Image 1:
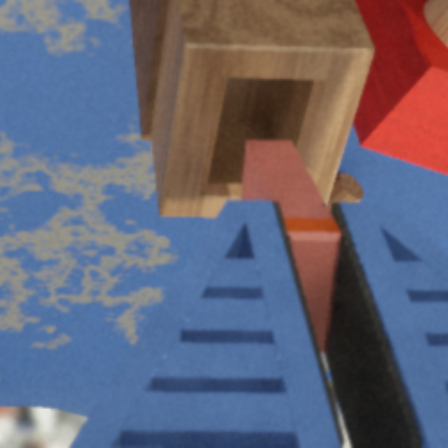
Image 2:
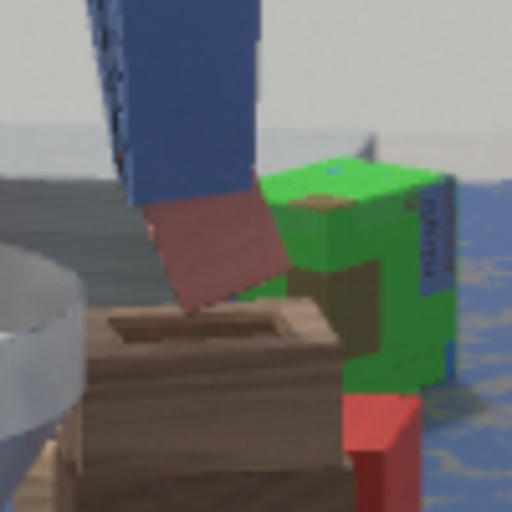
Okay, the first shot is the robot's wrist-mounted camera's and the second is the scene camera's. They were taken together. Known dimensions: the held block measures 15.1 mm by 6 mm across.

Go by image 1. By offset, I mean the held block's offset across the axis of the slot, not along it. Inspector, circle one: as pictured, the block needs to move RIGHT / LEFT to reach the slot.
Right
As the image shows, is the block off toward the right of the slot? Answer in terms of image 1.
No
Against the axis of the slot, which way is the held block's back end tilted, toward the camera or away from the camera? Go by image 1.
Toward
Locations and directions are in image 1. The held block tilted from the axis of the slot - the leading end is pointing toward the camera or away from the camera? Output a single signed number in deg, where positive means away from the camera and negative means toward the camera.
19.7
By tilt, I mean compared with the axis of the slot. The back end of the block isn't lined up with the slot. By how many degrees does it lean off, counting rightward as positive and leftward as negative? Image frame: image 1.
+6.1°
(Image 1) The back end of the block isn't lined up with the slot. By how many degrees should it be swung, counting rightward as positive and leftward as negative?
-6.1°
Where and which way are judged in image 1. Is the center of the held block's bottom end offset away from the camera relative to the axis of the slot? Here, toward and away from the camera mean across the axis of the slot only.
Yes
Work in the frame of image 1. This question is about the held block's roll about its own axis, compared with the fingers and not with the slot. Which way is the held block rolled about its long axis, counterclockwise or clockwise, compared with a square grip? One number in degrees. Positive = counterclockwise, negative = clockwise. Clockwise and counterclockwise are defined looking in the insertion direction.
0.0
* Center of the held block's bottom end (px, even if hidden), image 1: (262, 190)
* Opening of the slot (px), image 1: (259, 140)
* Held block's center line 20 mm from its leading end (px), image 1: (303, 284)
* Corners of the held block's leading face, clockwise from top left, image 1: (249, 142), (285, 143), (275, 237), (240, 236)
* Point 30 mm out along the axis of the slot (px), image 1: (309, 356)
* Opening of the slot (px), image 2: (200, 325)
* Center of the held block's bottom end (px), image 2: (236, 290)
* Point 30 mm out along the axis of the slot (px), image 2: (199, 94)
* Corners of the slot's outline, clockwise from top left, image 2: (116, 319), (271, 311), (285, 332), (126, 341)
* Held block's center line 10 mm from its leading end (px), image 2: (209, 219)
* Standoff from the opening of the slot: 4.3 mm
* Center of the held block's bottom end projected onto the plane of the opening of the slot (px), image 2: (236, 323)
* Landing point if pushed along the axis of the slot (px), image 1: (257, 164)
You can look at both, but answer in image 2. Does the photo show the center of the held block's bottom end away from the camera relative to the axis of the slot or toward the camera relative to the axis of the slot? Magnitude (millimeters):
Away, 1.1 mm
